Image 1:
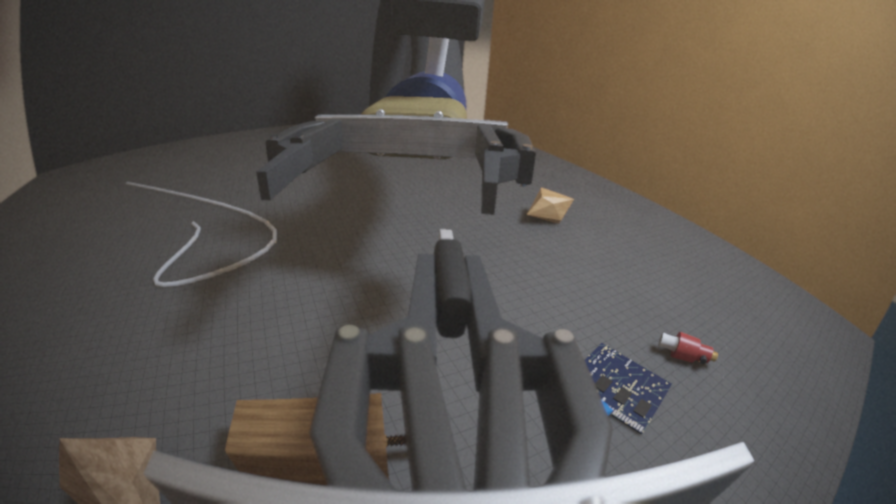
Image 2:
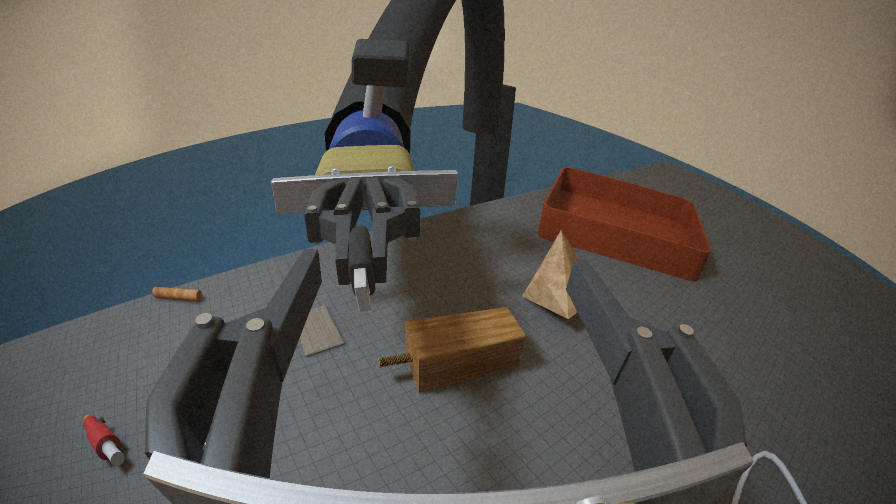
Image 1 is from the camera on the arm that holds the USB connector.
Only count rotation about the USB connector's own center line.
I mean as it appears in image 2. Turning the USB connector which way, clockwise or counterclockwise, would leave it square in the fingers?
clockwise
